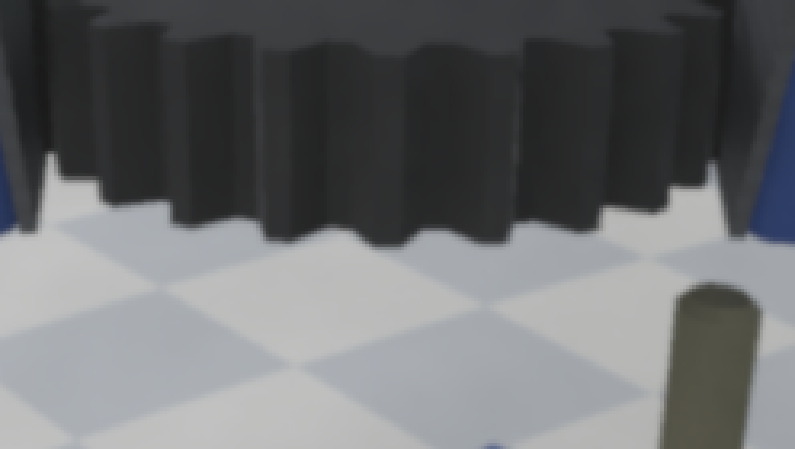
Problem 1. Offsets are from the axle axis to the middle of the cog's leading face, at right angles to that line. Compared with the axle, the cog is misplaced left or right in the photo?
Left
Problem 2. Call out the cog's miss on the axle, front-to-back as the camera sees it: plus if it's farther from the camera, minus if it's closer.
+5.9 mm
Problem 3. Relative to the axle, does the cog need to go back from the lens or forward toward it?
Forward toward the lens, 5.9 mm.
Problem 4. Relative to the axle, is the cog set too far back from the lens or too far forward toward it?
Too far back from the lens, 5.9 mm.
